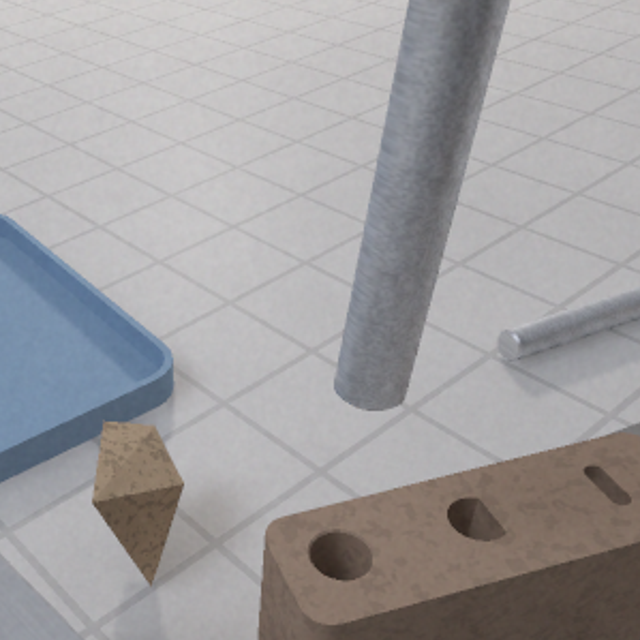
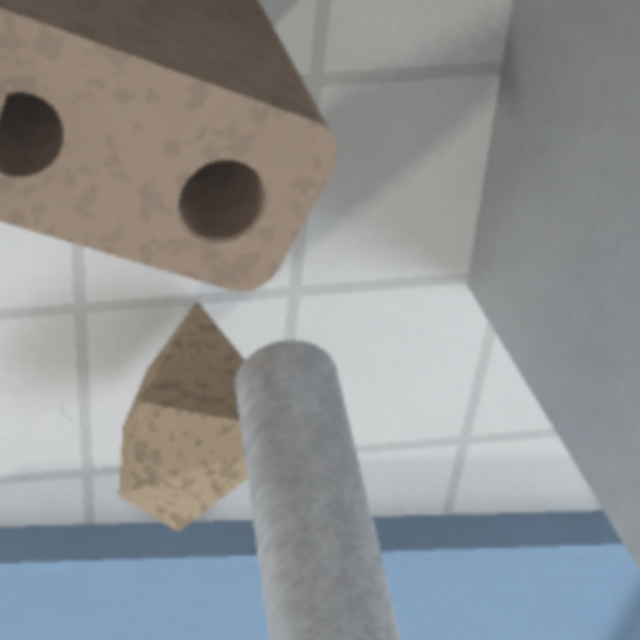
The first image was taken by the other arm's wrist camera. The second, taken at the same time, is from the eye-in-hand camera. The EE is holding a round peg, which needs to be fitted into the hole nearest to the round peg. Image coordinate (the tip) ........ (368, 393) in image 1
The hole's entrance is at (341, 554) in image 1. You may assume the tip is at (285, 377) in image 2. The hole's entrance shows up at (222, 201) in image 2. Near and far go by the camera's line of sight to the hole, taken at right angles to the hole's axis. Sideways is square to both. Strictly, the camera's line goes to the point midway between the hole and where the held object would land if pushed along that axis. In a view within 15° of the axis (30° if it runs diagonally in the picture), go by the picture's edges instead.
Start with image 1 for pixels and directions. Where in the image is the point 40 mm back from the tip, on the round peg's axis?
(434, 104)
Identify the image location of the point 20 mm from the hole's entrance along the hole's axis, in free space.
(355, 472)
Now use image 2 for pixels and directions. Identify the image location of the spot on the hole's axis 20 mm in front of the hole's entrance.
(254, 290)
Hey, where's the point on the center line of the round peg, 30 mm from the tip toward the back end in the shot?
(327, 601)
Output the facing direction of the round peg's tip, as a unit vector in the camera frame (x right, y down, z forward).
[0.00, -0.69, 0.72]
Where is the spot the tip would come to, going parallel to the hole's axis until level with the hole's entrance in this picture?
(222, 201)
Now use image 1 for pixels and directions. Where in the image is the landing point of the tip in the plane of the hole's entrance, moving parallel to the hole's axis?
(341, 554)
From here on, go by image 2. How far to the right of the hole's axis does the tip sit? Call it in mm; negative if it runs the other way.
-0.1
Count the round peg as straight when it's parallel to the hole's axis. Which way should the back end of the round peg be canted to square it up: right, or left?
It should be canted right.
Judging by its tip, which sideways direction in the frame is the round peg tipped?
Right
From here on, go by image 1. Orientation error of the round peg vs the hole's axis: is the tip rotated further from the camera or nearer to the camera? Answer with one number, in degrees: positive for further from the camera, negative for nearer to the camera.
-5.2
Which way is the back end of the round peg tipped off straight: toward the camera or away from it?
The back end is tipped away from the camera.
